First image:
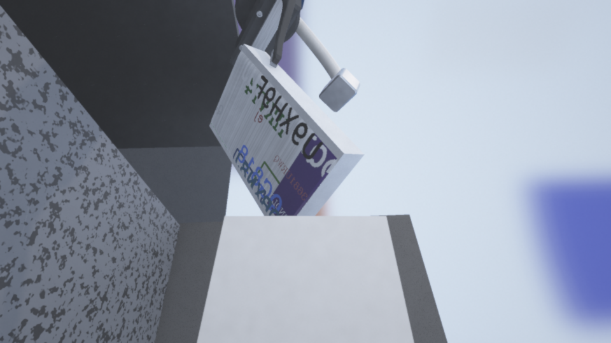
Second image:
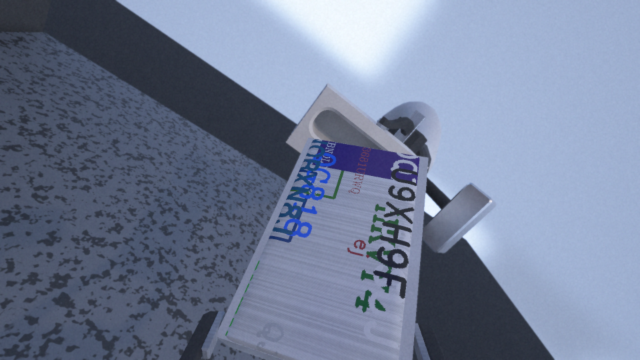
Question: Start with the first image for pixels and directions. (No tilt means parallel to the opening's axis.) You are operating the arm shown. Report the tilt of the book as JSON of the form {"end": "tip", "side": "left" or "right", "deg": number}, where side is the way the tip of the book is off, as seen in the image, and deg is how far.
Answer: {"end": "tip", "side": "right", "deg": 32}

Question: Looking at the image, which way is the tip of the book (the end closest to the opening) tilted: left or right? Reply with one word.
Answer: right

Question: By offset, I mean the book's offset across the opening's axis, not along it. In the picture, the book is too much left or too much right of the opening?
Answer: Too much right

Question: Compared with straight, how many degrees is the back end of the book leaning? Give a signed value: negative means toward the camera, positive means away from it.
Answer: -8°

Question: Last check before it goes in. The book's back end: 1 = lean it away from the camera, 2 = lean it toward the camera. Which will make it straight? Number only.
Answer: 1
